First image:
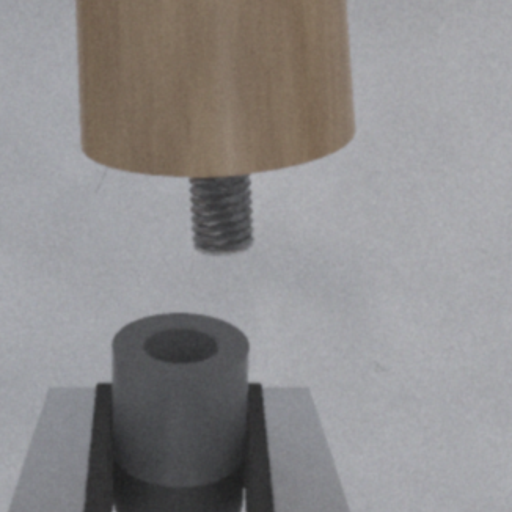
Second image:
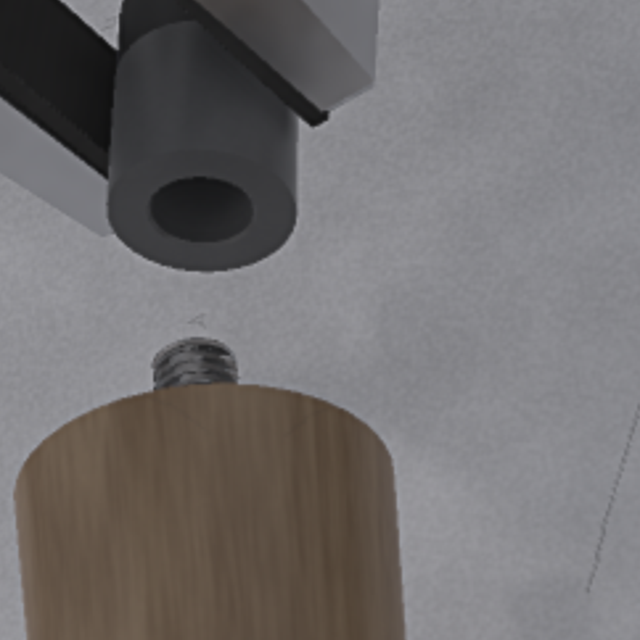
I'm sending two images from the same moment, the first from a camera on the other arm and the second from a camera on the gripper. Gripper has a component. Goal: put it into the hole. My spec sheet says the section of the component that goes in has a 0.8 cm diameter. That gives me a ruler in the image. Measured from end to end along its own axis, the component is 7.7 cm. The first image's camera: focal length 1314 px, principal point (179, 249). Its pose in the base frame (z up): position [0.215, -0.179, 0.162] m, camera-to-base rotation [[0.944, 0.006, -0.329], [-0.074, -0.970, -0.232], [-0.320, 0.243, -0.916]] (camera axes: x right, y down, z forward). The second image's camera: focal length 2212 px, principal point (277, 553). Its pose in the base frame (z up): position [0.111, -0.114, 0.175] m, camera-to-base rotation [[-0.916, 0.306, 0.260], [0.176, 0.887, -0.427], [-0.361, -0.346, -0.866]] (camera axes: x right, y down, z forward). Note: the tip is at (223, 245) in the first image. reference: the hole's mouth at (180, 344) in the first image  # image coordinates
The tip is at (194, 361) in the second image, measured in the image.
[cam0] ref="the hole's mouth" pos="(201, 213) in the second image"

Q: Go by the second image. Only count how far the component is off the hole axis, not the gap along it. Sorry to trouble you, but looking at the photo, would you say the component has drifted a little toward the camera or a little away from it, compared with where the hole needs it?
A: away

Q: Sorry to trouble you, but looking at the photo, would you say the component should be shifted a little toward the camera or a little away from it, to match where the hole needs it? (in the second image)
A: toward

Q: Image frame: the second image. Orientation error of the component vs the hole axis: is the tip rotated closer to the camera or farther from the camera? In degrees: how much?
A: 0 degrees

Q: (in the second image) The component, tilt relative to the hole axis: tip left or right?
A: Left

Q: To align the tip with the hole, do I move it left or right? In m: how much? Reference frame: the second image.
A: 0.000 m
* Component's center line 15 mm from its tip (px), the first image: (217, 131)
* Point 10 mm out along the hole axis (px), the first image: (181, 272)
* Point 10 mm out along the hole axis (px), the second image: (198, 299)
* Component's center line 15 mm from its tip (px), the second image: (205, 497)
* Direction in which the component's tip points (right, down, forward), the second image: [-0.08, -0.85, 0.51]
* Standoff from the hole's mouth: 0.011 m
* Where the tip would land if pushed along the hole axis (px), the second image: (198, 264)
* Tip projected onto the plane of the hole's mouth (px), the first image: (221, 324)

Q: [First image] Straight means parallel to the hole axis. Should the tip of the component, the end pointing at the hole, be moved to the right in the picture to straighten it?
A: No
